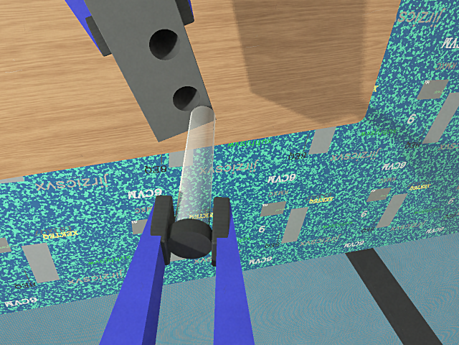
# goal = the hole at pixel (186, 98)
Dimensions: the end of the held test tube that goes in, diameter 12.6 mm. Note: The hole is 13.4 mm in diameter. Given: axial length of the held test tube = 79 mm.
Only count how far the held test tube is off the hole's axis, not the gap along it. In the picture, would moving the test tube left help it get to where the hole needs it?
Yes
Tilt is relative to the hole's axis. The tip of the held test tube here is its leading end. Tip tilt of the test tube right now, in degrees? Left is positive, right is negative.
-15.2°
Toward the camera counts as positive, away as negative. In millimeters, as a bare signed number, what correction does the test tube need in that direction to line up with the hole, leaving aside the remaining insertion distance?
11.5
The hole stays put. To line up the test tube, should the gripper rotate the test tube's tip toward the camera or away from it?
Rotate the tip 5.2° toward the camera.
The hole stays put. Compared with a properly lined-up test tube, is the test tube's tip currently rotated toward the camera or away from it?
The tip is rotated 5.2° away from the camera.
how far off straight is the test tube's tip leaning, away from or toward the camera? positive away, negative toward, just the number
+5.2°
